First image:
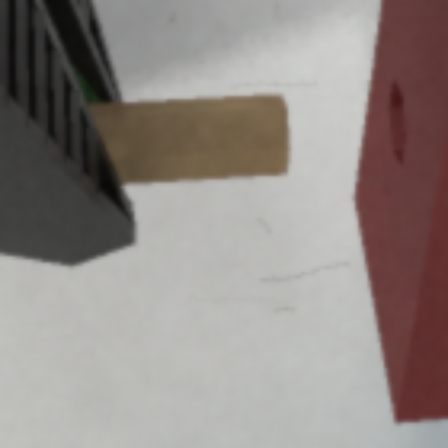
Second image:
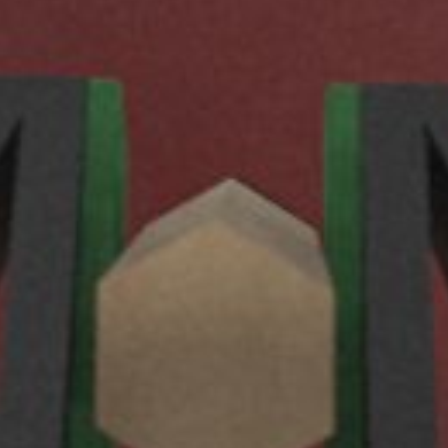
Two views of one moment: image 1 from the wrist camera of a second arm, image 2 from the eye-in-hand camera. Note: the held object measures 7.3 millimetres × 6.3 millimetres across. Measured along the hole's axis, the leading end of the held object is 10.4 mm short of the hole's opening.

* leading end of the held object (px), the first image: (284,133)
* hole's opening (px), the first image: (397,122)
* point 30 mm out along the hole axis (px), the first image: (66,142)
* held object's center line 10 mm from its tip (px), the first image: (174,140)
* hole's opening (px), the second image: (233,274)
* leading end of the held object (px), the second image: (230,277)
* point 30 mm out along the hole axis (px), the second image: (218,350)
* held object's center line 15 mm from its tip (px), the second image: (223,313)
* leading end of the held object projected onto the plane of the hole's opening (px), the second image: (234,258)
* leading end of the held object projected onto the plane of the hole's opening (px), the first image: (396,127)
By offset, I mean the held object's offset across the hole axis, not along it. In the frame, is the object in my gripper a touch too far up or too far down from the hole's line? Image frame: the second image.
up
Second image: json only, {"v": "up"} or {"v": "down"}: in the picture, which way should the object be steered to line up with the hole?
{"v": "down"}
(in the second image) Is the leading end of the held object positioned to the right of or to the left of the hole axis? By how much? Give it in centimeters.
0.01 cm right
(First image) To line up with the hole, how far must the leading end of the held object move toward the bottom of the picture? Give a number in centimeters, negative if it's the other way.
-0.04
